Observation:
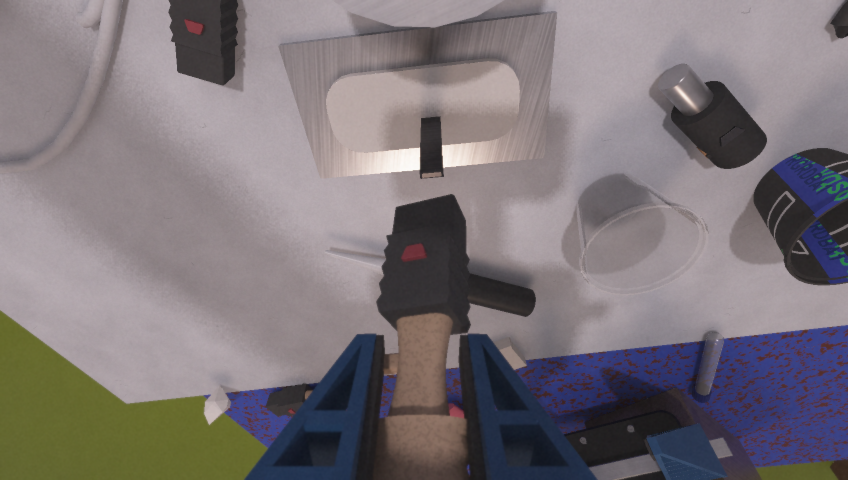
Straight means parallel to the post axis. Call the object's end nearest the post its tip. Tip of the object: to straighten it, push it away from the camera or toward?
Away
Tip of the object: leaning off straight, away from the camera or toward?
Toward
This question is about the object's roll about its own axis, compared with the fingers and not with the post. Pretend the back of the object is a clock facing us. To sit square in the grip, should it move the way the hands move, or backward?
It should move the way the hands move, 21°.
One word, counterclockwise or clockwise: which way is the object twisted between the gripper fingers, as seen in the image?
counterclockwise
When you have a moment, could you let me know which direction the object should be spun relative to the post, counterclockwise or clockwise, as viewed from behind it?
Clockwise
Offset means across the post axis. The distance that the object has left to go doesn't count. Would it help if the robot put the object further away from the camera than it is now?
Yes
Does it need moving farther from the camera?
Yes.
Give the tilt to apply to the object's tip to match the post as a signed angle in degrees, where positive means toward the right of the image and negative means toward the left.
-3°
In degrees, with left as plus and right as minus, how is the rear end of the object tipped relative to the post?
+3°
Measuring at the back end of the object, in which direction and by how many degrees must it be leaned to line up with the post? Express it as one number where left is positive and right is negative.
-3°
